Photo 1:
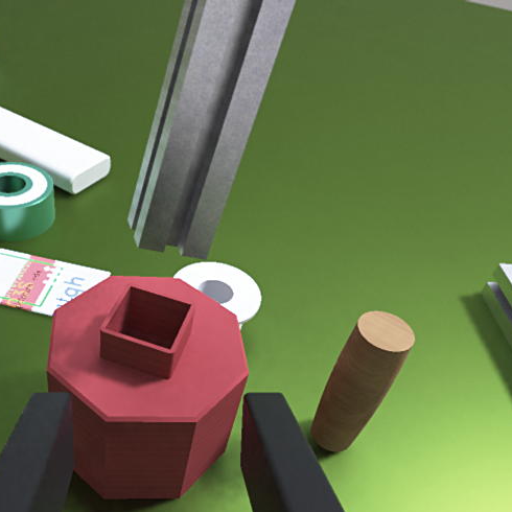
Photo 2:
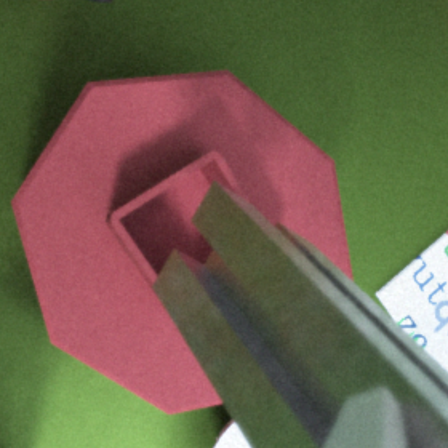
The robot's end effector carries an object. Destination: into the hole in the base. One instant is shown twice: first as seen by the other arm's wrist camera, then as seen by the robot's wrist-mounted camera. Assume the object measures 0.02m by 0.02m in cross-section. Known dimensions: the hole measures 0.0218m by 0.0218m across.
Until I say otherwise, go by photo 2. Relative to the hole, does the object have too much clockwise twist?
No.
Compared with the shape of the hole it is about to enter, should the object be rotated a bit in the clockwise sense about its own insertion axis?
Yes
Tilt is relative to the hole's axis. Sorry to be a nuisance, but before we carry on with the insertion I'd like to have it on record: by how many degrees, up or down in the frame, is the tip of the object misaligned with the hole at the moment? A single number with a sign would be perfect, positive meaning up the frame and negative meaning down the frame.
+18°
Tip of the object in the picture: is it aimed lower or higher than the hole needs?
higher
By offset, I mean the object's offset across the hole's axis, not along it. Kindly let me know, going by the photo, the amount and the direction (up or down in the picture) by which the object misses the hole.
Down, 3.8 mm
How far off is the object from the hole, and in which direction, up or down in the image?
3.8 mm down
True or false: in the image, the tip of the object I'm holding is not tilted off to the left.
False
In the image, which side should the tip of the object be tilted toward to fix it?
Right
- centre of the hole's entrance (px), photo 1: (149, 316)
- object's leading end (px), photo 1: (165, 239)
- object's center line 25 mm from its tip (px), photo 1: (190, 155)
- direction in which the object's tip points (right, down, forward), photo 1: [-0.26, 0.85, 0.46]
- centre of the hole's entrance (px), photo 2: (200, 240)
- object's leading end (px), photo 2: (234, 264)
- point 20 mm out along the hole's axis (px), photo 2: (219, 241)
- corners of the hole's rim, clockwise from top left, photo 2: (118, 219), (214, 159), (276, 260), (187, 319)
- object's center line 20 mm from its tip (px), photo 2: (271, 309)
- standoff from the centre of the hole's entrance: 29.0 mm
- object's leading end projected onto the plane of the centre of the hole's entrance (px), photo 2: (205, 260)
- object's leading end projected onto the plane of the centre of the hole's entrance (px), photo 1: (157, 310)
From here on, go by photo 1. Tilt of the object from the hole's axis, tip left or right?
left
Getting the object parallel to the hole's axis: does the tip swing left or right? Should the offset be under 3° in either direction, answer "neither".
right
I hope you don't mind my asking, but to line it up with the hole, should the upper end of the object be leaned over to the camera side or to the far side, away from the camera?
Camera side
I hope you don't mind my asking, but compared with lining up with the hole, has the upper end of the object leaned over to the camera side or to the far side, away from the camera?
Far side
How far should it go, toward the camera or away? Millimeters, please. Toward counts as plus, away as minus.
+3.0 mm
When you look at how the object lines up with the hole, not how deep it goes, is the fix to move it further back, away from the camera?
No
